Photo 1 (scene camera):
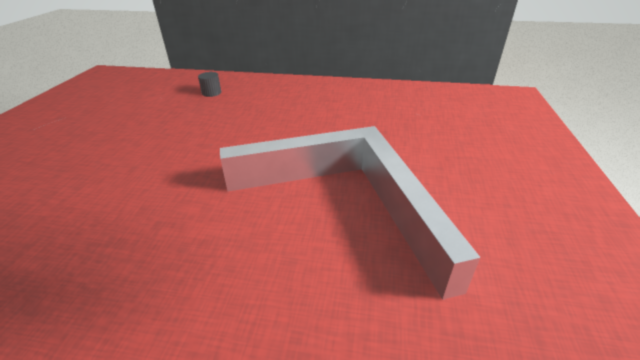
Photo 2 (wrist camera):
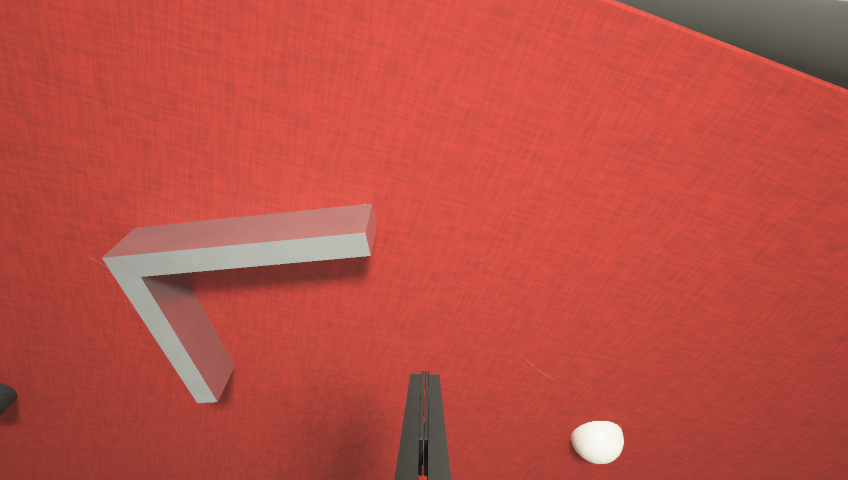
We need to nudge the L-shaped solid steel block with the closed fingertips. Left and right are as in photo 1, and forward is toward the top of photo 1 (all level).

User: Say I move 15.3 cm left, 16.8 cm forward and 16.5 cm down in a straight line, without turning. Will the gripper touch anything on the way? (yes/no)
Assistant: yes
